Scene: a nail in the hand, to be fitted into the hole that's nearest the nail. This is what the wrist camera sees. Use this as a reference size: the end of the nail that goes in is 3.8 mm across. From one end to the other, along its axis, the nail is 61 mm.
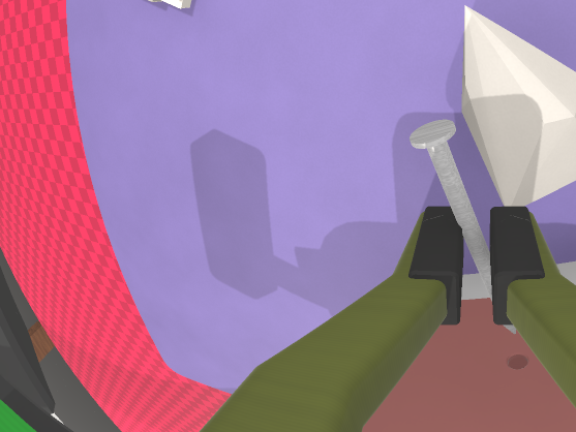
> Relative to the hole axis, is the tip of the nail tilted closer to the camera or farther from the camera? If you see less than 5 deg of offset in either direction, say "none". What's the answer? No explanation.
Farther
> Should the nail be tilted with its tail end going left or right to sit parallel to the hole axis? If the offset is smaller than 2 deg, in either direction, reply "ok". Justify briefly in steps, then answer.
Tip at (514, 333)
50 mm back along its center line: (451, 183)
If it were straight, that would be at (496, 160)
The difference has a component of 45.3 px left
At about 5.18 px/mm, that's 45.3 / 5.18 = 8.7 mm
Its tail end leans asin(8.7 / 50) = 10° that way, so its tip points right
Answer: Right
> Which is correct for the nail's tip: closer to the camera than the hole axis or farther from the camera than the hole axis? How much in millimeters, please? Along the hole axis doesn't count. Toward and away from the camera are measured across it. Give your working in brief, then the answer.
Tip at (514, 333), hole at (517, 360)
Gap along the axis ≈ 11.0 mm
Pushed straight in, it lands at (517, 358)
Its miss has a component of 2.3 px farther from the camera
Scale that way ≈ 2.69 px/mm
Offset = 2.3 / 2.69 = 0.9 mm
Answer: Farther, 0.9 mm
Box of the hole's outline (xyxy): [507, 353, 527, 368]
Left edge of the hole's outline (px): (507, 361)
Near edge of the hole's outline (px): (518, 368)
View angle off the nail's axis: 37 deg
